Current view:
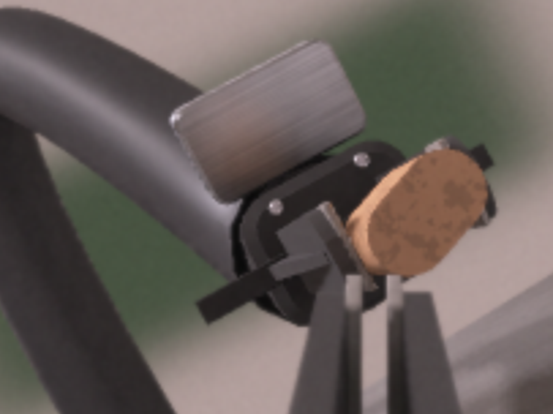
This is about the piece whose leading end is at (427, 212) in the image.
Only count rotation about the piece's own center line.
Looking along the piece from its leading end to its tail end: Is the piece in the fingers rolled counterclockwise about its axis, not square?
yes

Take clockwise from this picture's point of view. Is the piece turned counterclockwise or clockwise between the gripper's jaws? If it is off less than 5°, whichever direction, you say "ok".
counterclockwise
